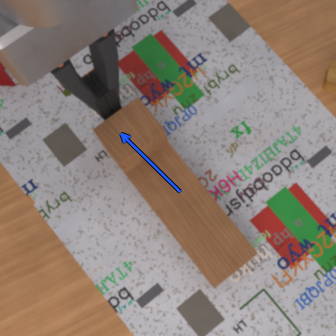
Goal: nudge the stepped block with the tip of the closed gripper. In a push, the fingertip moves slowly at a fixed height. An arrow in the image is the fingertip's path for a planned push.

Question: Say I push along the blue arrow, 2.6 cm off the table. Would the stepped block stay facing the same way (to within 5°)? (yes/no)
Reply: yes
